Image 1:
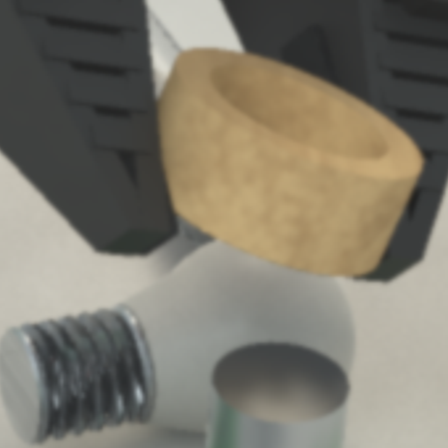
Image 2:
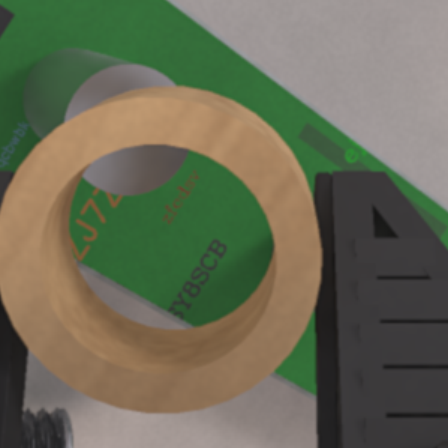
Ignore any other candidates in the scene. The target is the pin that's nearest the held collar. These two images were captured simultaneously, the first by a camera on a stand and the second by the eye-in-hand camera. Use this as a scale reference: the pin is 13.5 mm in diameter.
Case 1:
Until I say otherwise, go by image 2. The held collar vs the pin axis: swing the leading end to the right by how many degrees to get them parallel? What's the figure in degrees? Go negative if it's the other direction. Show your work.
Leading end at (172, 230)
10 mm back along its center line: (159, 259)
If it were straight, that would be at (206, 259)
The difference has a component of 44.9 px to the left
At about 12.07 px/mm, that's 44.9 / 12.07 = 3.7 mm
Its tail end leans asin(3.7 / 10) = 22° that way, so its leading end points to the right
So: -22
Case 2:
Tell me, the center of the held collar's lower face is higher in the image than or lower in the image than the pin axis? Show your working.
Leading end at (172, 230), pin at (129, 131)
Gap along the axis ≈ 15.8 mm
Pushed straight on, it lands at (131, 196)
Its miss has a component of 65.7 px toward the bottom of the picture
Scale that way ≈ 9.53 px/mm
Offset = 65.7 / 9.53 = 6.9 mm
So: lower
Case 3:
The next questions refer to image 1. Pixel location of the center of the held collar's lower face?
(255, 209)
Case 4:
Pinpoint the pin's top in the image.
(280, 381)
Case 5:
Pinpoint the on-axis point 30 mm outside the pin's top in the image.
(306, 117)
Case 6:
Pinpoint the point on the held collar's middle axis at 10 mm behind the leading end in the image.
(295, 119)
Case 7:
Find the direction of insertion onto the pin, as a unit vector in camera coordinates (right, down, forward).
[-0.06, 0.88, 0.46]
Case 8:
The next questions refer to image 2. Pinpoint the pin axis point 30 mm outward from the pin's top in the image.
(224, 184)
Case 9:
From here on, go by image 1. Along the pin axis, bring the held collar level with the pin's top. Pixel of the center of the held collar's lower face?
(242, 345)
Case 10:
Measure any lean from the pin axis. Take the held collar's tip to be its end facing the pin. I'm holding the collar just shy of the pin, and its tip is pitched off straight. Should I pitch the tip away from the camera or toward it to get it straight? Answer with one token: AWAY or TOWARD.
AWAY
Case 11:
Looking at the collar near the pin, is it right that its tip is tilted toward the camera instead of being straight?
Yes
